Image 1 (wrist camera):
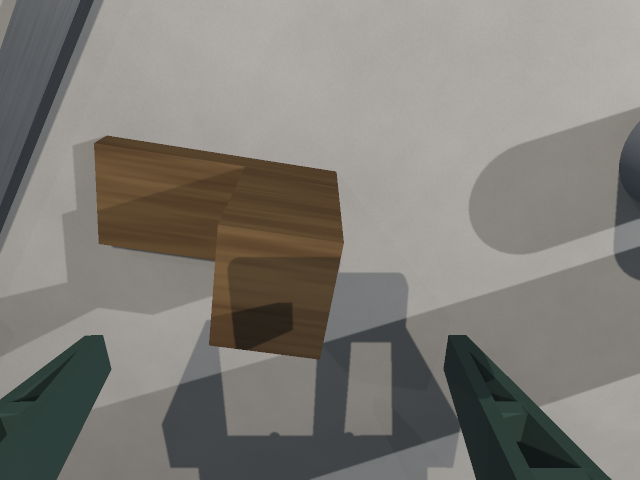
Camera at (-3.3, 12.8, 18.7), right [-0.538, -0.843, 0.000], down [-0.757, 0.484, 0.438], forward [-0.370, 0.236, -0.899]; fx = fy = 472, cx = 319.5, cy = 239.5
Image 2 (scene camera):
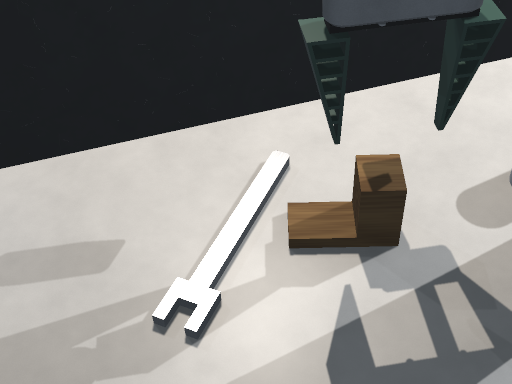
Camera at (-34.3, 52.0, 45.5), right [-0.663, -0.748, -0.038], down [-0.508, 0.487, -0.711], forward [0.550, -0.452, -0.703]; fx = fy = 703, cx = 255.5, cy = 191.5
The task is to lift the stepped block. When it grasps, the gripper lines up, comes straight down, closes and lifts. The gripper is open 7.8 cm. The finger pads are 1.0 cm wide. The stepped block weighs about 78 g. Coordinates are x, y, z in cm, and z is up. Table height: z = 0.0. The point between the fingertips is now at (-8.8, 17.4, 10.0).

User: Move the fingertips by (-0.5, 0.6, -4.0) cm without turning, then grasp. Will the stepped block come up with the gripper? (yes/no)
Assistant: yes
